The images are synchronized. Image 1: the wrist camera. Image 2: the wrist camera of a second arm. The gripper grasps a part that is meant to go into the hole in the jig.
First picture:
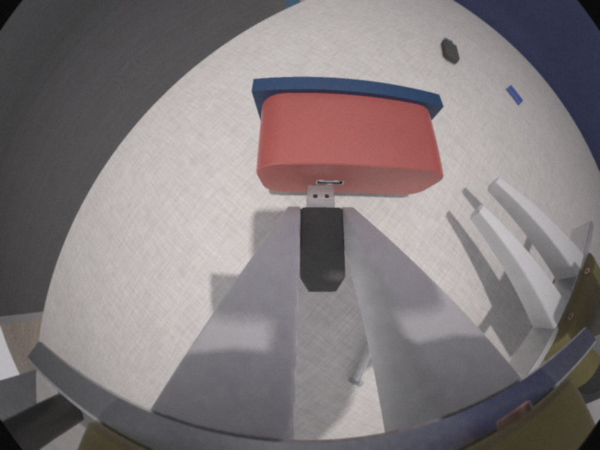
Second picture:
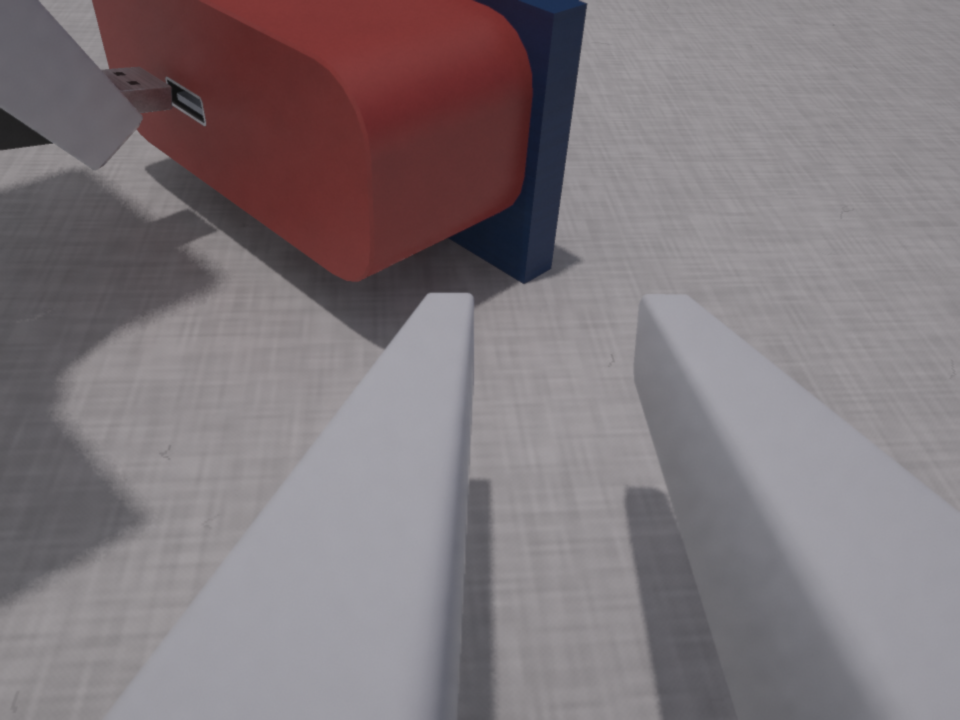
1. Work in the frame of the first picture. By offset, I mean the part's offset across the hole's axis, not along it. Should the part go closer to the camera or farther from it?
Farther

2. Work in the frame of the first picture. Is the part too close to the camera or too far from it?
Too close
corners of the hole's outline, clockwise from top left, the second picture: (166, 78), (200, 99), (205, 123), (171, 102)
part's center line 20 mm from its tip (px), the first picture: (321, 228)
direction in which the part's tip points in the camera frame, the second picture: [0.68, -0.31, 0.66]
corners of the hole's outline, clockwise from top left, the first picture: (317, 180), (343, 181), (341, 184), (316, 183)
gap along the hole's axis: 3.1 mm
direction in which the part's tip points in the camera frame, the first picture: [0.01, -0.95, 0.30]

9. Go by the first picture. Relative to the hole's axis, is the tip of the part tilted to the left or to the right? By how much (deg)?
1° left

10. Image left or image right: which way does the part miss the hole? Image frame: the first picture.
Image left

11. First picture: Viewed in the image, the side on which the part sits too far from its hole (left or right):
Left
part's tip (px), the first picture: (320, 187)
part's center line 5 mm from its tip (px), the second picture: (131, 90)
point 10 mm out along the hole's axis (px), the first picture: (330, 202)
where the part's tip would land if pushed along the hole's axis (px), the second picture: (171, 83)
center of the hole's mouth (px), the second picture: (185, 101)
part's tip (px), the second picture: (156, 87)
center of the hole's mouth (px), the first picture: (329, 182)
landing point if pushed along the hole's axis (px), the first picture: (320, 181)

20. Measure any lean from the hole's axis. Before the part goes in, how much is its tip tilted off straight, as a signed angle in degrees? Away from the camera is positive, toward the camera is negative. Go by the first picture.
+9°

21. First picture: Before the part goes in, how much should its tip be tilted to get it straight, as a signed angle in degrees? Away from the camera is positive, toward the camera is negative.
-9°
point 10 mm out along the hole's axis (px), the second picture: (136, 115)

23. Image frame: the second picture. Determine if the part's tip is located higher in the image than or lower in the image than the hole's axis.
higher

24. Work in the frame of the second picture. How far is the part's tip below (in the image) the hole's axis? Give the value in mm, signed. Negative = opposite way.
-3.7

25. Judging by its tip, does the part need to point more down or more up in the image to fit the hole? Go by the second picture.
up

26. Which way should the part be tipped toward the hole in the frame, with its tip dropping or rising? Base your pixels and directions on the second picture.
rising
